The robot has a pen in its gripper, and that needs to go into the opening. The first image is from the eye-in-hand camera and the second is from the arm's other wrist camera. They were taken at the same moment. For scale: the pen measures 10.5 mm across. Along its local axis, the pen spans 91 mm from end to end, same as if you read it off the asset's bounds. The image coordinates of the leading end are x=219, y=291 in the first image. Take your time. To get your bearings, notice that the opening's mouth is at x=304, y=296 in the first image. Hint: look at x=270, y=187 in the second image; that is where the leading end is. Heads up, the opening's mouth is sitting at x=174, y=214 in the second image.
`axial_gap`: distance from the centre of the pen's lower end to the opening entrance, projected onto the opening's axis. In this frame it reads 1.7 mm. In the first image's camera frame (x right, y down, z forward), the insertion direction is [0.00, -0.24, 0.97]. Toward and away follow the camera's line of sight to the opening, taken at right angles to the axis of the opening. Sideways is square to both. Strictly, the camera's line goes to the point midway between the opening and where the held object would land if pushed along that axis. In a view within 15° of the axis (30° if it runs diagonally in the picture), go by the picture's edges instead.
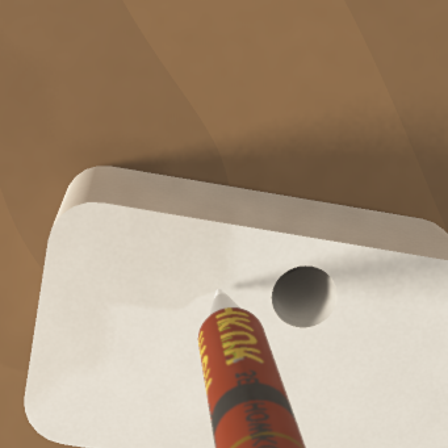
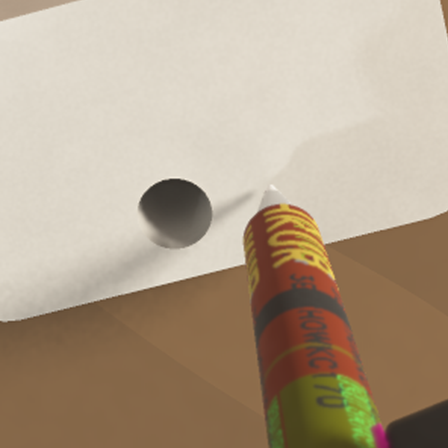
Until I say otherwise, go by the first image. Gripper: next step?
Move the pen 14.0 mm right and 7.0 mm to the far side. Then guide it straight in.

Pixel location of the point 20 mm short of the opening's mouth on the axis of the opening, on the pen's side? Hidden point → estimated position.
x=326, y=341

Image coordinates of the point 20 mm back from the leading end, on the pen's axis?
x=231, y=337

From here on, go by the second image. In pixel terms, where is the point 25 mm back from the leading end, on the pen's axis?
x=284, y=253

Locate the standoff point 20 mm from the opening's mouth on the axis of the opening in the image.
x=174, y=267

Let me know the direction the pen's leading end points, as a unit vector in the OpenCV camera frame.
[0.02, -0.24, 0.97]

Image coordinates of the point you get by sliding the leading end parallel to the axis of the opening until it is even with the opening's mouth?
x=269, y=183

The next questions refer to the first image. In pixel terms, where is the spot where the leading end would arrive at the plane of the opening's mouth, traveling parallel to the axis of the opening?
x=218, y=288
